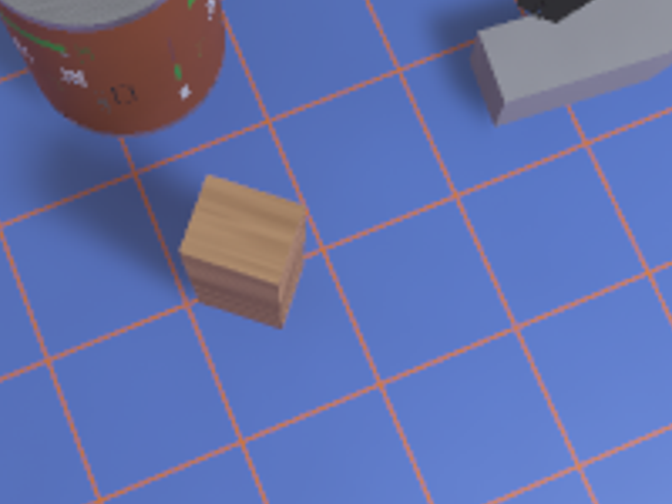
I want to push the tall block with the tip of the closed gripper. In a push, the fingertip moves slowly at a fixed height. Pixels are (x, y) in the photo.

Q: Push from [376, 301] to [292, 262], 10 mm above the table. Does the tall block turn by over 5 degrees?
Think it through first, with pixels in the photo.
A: In the photo, it goes mostly left.
The center of mass is at [247, 258]. Projected to the push's height, it's at [251, 277].
The push's line passes above the center of mass.
Pushing left, above the center of mass, turns it counterclockwise.
Answer: Yes.
